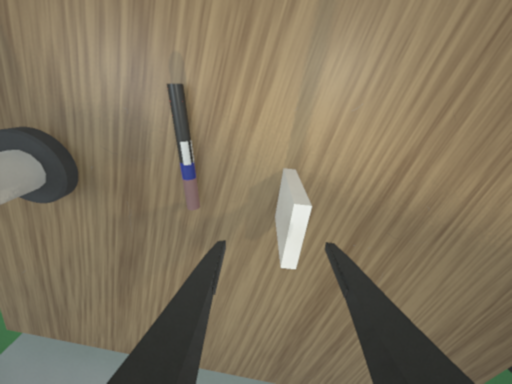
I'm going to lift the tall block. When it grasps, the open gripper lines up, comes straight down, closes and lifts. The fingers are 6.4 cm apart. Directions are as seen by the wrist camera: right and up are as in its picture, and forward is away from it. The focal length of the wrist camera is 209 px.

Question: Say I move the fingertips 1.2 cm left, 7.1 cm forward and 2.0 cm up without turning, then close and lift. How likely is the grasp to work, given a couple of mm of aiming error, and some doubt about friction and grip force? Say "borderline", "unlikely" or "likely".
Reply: unlikely

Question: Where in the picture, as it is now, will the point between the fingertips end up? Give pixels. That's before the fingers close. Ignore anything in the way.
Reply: (256, 206)

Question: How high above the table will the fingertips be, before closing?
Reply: 5.8 cm
